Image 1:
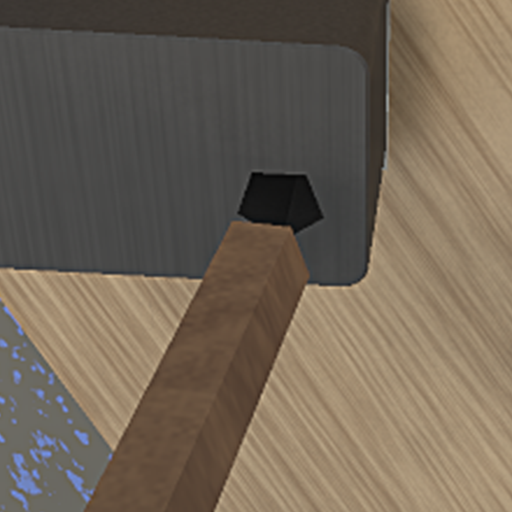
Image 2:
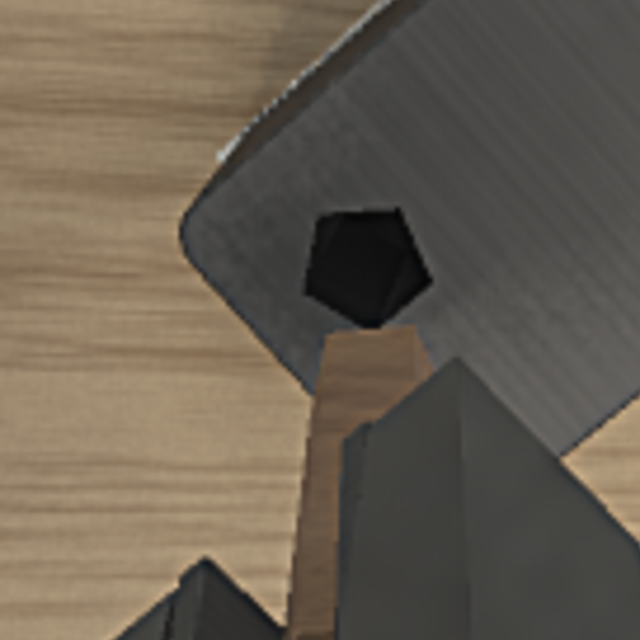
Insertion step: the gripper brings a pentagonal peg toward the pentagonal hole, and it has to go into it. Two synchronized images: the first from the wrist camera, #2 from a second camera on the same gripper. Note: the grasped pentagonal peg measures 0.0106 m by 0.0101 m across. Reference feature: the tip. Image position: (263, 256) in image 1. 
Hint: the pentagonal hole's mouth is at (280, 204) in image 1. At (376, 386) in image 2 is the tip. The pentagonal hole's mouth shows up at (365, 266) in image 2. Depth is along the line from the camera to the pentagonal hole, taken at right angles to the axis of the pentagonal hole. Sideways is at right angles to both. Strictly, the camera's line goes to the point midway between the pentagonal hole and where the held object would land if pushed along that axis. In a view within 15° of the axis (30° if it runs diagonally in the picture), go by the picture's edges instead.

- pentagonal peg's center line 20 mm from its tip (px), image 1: (210, 370)
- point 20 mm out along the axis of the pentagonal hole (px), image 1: (255, 307)
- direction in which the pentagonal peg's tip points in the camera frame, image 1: [0.13, -0.53, 0.84]
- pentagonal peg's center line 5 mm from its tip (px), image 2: (376, 403)
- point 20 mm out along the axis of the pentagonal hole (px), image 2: (332, 336)
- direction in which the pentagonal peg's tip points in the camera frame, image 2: [-0.02, -0.35, 0.94]
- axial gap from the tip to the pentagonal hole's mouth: 18 mm
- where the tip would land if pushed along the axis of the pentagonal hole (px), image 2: (402, 322)
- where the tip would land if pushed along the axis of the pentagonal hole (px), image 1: (285, 168)

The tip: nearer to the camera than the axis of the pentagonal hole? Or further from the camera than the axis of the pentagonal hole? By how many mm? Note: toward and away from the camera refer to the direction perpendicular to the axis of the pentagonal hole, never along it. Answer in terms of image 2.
further, 3 mm

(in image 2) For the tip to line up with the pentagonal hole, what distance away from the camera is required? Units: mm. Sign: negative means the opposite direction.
-3

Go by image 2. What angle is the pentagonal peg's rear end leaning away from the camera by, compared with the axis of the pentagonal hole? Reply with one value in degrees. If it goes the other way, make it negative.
-5

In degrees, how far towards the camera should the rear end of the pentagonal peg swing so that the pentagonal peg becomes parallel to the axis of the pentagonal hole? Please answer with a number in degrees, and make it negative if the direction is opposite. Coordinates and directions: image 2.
-5

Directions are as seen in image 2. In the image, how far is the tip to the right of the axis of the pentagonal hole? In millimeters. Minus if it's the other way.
5

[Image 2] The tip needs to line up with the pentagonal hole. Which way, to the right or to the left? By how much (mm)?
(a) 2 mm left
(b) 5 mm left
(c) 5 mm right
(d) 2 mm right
b

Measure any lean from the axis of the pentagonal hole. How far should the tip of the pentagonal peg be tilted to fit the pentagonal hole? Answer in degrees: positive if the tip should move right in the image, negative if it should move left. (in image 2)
+5°

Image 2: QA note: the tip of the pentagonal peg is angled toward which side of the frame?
Left

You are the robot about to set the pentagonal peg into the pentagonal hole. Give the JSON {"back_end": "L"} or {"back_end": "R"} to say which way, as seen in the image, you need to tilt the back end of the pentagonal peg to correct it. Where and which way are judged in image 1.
{"back_end": "R"}
